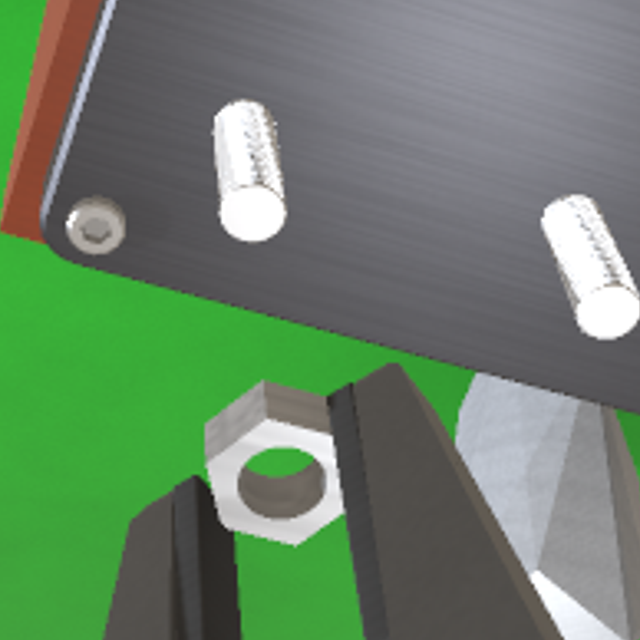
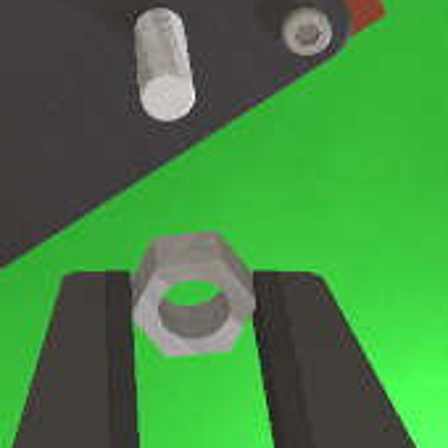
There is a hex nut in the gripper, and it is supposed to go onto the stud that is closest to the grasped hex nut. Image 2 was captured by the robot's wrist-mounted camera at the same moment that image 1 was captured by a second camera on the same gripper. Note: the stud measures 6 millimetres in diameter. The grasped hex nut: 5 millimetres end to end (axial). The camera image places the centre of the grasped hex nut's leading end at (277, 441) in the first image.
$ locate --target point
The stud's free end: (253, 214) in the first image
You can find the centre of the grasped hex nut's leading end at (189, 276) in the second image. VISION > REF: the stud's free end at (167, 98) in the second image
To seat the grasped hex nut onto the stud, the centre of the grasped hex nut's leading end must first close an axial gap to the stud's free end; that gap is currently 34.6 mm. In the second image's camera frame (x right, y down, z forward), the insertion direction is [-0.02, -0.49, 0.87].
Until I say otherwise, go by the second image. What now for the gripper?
It's lined up and straight, so slide it straight on.

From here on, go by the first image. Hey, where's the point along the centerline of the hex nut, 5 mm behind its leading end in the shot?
(281, 482)

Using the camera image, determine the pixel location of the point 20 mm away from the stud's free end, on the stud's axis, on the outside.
(266, 334)

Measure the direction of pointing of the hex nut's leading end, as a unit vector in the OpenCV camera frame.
[-0.01, -0.51, 0.86]

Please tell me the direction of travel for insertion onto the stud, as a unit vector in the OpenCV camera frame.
[-0.01, -0.50, 0.86]

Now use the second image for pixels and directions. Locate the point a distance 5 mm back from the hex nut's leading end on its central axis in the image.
(193, 309)

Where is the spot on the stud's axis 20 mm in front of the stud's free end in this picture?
(179, 192)

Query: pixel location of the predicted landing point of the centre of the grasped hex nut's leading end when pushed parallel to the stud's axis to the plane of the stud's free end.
(167, 98)

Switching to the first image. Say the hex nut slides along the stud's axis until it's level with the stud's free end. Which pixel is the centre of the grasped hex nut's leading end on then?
(253, 213)
